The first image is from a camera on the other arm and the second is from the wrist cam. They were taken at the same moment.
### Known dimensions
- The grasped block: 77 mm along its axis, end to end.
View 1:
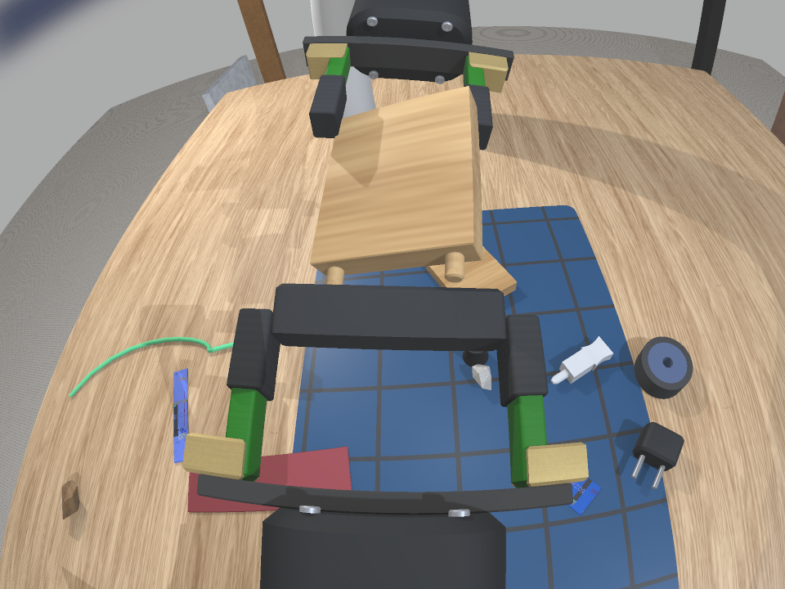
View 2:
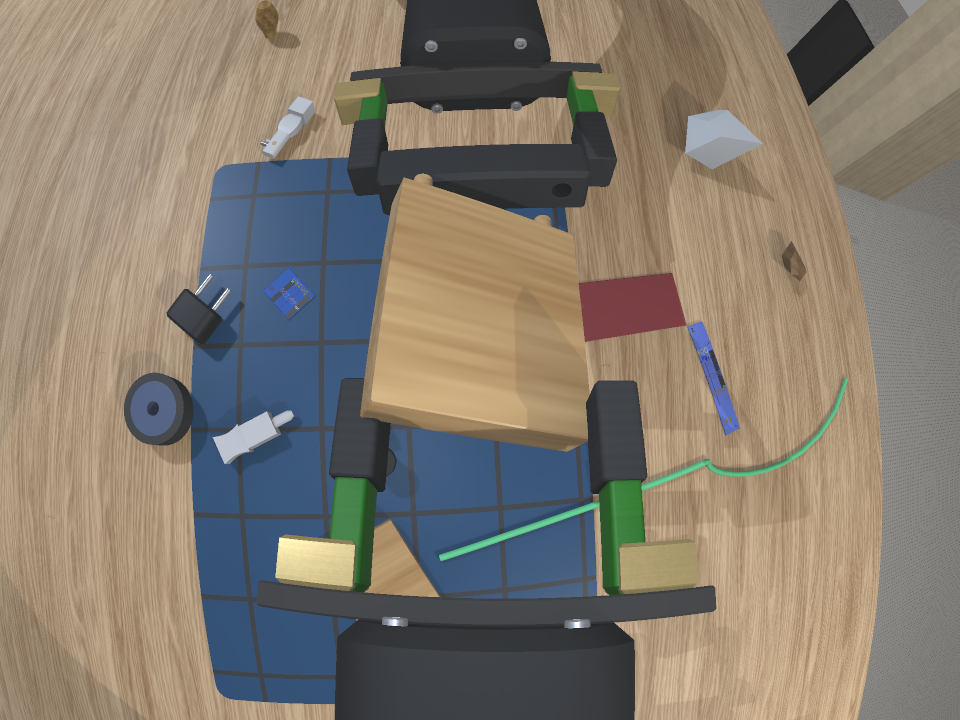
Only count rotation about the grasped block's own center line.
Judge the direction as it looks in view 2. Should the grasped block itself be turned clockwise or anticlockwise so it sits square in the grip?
Anticlockwise
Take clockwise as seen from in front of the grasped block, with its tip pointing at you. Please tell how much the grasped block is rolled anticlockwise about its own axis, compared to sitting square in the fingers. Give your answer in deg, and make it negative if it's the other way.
+25
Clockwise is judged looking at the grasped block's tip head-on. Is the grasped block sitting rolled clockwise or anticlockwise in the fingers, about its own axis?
Anticlockwise
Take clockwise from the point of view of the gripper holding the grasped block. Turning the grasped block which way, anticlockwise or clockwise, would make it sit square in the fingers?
Anticlockwise
